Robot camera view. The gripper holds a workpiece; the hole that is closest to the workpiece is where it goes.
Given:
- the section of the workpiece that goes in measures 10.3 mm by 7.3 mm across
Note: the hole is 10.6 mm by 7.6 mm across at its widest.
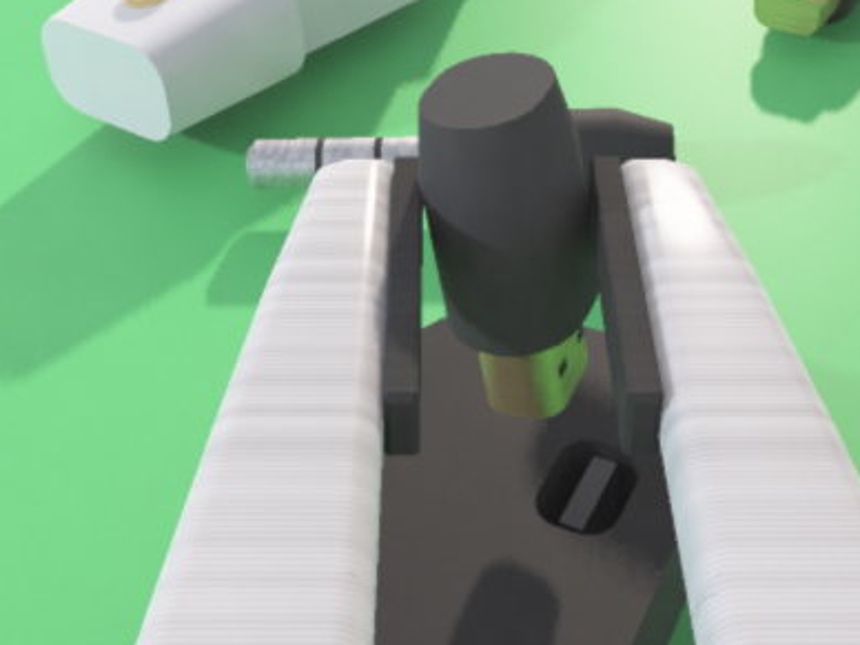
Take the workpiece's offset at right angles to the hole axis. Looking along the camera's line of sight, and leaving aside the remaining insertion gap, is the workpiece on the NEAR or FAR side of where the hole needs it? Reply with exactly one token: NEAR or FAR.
FAR

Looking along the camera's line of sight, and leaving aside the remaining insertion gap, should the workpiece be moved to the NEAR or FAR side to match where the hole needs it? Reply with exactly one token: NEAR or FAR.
NEAR

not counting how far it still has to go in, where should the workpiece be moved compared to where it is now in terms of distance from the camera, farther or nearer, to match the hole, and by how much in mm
nearer, 4.4 mm

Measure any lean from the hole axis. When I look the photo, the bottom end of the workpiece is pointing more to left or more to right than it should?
right

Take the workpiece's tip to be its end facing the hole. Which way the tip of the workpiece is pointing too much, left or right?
It points too much to the right.

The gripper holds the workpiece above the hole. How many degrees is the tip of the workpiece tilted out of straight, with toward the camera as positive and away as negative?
+3°

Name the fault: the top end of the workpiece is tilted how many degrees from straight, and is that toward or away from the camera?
3 degrees away from the camera

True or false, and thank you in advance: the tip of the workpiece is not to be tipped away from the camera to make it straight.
False

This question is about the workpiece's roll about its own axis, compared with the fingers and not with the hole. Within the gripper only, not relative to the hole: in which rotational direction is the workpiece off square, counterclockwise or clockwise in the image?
Clockwise

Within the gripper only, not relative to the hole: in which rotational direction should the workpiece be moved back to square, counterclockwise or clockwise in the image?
Counterclockwise

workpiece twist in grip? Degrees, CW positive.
+24°

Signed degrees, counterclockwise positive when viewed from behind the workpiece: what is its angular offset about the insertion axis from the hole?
+4

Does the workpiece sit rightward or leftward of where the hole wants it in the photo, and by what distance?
Leftward, 4.0 mm

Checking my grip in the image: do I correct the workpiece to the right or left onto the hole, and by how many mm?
Right, 4.0 mm

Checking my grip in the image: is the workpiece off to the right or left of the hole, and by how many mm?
Left, 4.0 mm
